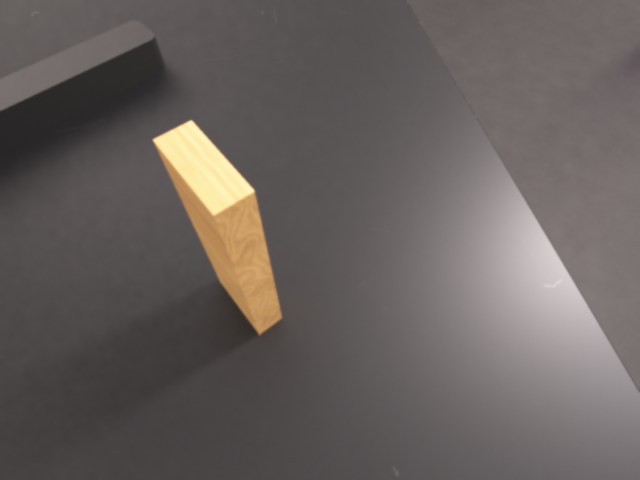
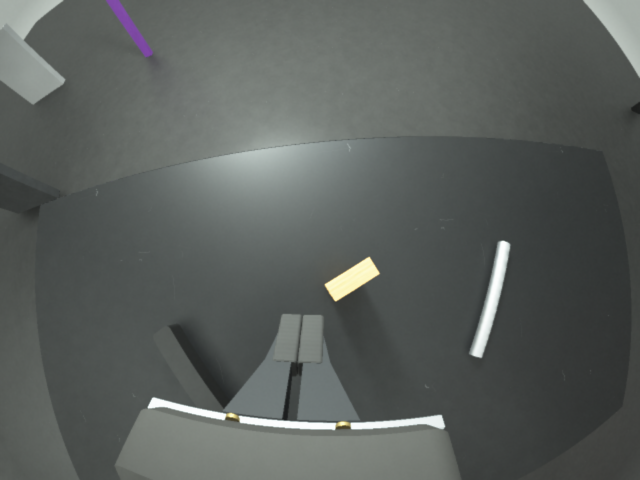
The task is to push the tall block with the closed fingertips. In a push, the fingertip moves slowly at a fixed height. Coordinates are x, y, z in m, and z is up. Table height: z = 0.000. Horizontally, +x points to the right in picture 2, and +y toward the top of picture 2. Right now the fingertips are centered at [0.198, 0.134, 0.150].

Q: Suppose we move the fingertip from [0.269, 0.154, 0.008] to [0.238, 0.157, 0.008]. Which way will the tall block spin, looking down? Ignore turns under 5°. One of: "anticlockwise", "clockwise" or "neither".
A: anticlockwise

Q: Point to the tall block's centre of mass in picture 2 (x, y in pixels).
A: [346, 280]
